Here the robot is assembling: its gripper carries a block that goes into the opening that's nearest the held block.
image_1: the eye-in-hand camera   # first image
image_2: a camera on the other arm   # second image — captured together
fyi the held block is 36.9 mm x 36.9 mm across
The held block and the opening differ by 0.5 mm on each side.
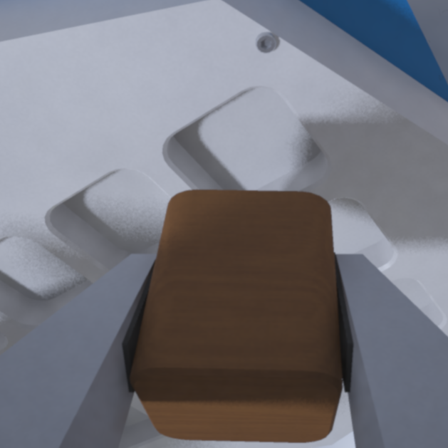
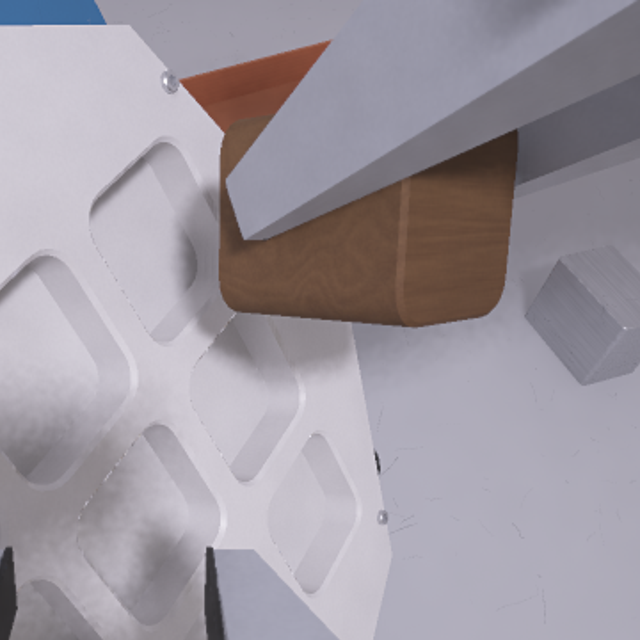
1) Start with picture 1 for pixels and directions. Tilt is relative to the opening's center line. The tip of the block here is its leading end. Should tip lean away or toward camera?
away
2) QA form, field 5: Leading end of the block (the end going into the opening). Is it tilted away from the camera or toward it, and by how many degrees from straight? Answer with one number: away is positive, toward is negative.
-9°
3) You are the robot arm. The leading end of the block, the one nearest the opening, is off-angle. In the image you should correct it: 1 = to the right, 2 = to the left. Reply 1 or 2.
2
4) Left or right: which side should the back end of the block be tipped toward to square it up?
Right
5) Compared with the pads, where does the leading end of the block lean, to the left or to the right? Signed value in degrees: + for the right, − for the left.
1
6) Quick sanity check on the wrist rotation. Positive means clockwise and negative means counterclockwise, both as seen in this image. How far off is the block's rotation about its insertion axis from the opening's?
33°
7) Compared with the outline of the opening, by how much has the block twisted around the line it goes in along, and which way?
Clockwise, 33°.
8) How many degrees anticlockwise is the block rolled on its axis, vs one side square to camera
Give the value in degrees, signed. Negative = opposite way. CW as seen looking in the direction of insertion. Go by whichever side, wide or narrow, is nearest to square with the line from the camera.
4
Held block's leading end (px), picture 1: (251, 238)
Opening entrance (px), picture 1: (248, 161)
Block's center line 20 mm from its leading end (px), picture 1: (246, 313)
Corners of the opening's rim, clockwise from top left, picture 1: (155, 148), (267, 79), (337, 173), (234, 227)
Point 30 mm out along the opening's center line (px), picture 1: (250, 234)
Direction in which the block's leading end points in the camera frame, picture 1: [0.02, -0.73, 0.68]
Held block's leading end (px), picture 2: (278, 218)
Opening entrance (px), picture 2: (169, 241)
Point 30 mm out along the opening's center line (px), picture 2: (273, 219)
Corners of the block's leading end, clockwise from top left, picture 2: (220, 121), (333, 135), (326, 299), (218, 310)
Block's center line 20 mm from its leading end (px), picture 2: (360, 216)
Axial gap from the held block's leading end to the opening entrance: 31.1 mm
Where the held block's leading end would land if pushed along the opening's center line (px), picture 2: (170, 241)
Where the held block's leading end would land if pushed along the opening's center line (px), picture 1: (250, 161)
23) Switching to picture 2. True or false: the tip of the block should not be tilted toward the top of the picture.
True
